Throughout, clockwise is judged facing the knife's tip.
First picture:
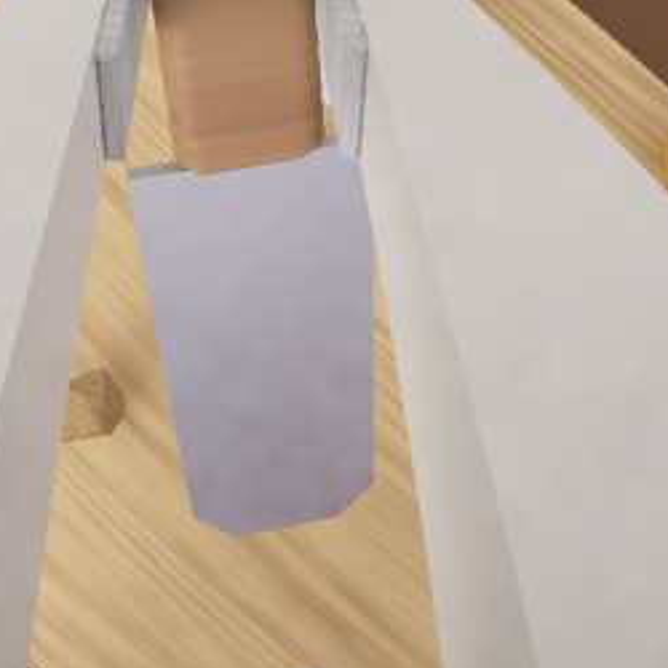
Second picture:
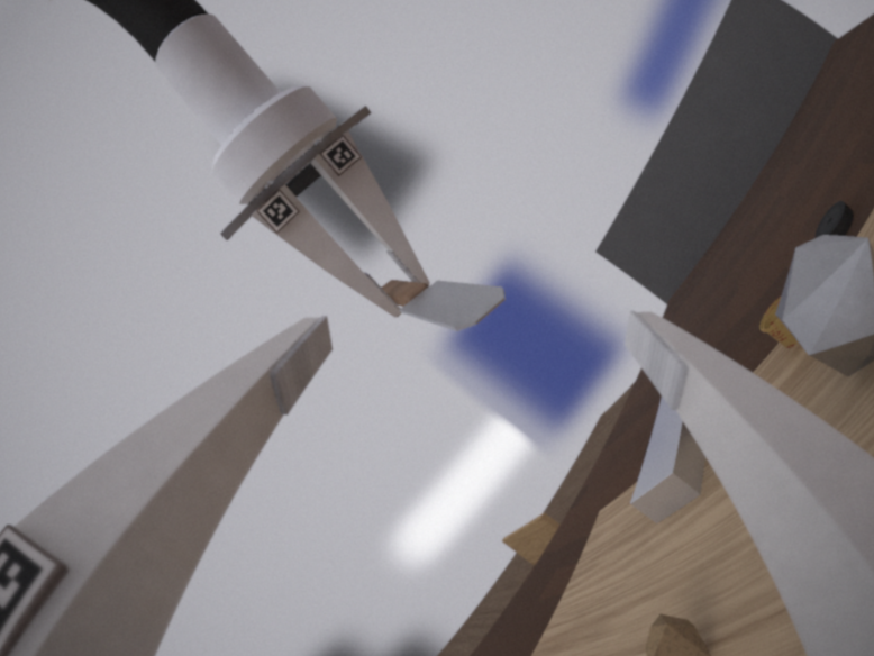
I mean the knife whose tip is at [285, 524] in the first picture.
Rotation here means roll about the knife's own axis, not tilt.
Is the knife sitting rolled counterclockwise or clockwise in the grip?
Clockwise
